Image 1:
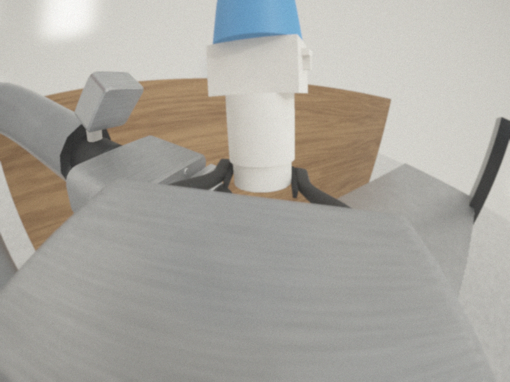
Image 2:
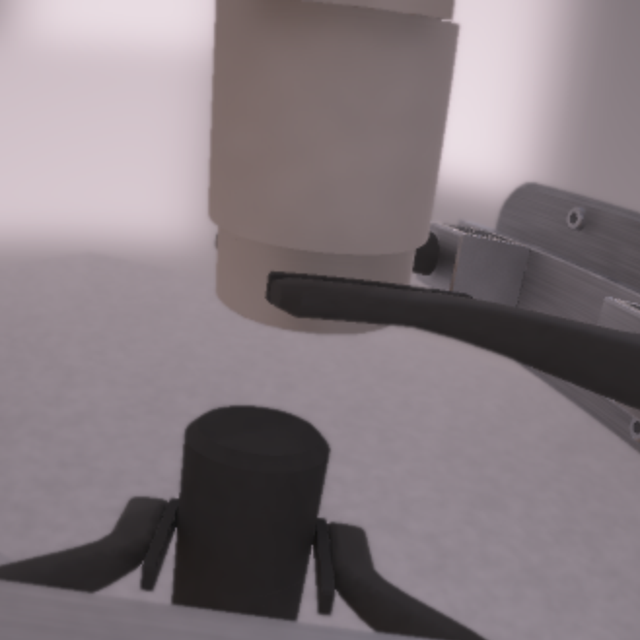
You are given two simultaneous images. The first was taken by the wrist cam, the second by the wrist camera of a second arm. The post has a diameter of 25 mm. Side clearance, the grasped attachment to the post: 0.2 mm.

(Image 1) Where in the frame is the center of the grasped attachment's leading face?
(262, 181)
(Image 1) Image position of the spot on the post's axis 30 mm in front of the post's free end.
(265, 167)
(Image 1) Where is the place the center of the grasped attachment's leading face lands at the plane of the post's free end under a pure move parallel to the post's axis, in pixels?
(257, 218)
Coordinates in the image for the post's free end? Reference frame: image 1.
(259, 213)
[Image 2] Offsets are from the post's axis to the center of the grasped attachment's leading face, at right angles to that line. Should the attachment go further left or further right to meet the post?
left
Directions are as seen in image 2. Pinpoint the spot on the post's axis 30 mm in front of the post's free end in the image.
(282, 253)
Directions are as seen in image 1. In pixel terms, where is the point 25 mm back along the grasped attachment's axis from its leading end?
(261, 134)
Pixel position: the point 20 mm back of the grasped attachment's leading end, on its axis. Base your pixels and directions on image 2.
(323, 174)
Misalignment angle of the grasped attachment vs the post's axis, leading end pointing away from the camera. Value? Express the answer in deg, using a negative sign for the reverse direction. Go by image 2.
10
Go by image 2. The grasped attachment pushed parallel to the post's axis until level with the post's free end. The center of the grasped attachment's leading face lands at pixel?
(290, 430)
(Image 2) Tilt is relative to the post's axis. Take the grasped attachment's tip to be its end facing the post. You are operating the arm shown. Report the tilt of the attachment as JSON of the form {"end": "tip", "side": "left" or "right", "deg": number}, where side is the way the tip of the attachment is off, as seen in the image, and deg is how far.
{"end": "tip", "side": "right", "deg": 2}
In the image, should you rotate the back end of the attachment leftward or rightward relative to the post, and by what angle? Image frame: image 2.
Rightward, 2°
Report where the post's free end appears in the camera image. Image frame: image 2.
(259, 428)
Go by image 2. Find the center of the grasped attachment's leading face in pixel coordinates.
(310, 295)
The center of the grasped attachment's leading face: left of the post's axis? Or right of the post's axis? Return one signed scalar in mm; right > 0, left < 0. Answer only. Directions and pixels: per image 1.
-0.7
